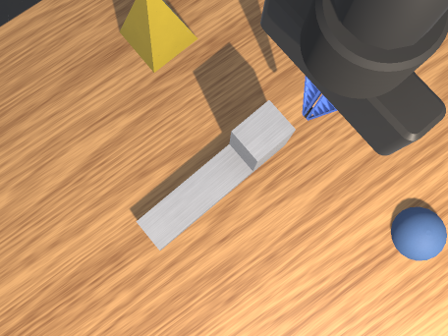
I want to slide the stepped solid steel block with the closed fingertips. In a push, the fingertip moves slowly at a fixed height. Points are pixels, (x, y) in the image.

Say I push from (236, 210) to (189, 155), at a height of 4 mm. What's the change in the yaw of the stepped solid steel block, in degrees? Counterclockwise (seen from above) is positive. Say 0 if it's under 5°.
-45
